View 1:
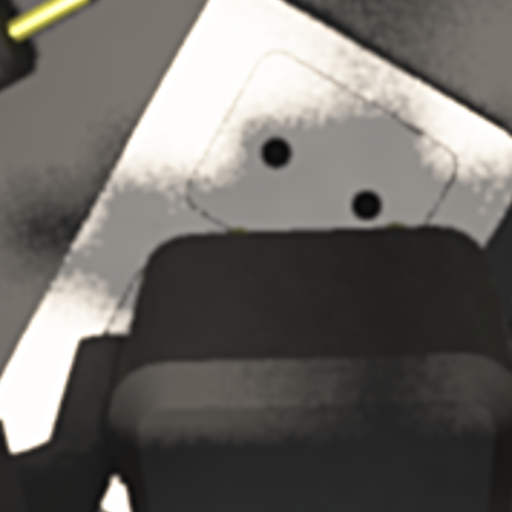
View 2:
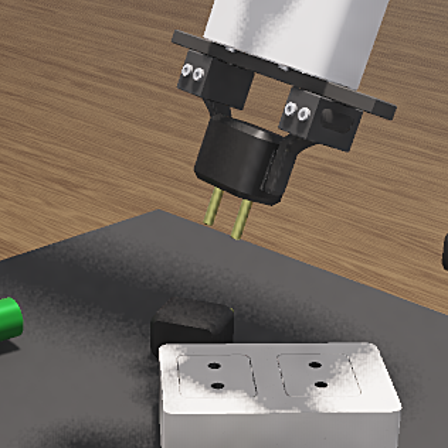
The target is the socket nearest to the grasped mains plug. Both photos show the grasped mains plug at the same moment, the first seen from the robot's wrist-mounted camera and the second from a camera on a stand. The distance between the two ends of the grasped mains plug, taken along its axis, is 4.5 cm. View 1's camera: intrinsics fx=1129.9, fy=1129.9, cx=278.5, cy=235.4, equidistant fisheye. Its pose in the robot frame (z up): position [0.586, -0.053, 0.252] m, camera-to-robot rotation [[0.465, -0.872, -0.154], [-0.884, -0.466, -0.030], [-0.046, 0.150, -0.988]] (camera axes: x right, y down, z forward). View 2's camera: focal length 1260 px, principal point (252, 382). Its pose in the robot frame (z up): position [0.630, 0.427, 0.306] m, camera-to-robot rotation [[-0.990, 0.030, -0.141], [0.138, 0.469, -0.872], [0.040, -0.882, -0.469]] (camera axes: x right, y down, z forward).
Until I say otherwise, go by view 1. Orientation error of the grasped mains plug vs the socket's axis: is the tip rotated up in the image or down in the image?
Up
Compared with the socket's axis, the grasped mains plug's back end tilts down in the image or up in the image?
Down
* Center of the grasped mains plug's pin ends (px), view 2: (221, 231)
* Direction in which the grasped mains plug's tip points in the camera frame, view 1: [0.03, -0.50, 0.87]
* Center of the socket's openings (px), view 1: (321, 179)
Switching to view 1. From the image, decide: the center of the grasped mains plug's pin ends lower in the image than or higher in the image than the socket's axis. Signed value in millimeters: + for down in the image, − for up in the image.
0.4
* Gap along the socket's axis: 67.8 mm
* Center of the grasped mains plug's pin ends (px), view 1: (317, 238)
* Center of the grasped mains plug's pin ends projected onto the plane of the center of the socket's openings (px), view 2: (216, 375)
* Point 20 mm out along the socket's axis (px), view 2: (217, 334)
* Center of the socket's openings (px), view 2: (216, 375)
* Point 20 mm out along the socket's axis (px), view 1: (320, 191)
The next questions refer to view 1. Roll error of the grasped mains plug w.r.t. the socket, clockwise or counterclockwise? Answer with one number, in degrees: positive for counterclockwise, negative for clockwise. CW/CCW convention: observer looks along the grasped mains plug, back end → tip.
32
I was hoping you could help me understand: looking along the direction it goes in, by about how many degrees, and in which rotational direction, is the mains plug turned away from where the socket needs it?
32° counterclockwise
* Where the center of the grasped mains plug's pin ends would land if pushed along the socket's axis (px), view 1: (321, 181)
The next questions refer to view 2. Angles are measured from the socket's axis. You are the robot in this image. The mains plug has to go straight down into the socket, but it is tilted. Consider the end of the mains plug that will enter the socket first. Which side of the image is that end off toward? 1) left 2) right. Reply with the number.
1
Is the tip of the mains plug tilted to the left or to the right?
The tip is tilted to the left.
